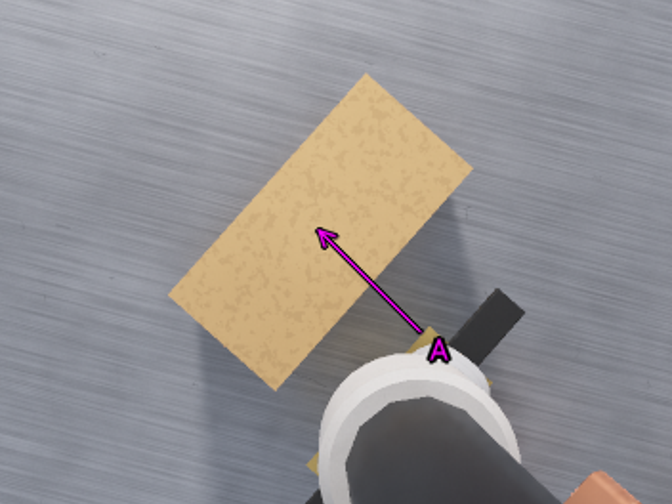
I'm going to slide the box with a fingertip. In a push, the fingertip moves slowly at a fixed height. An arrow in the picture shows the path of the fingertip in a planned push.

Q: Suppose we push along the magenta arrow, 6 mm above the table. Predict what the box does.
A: It slides along with almost no turn.
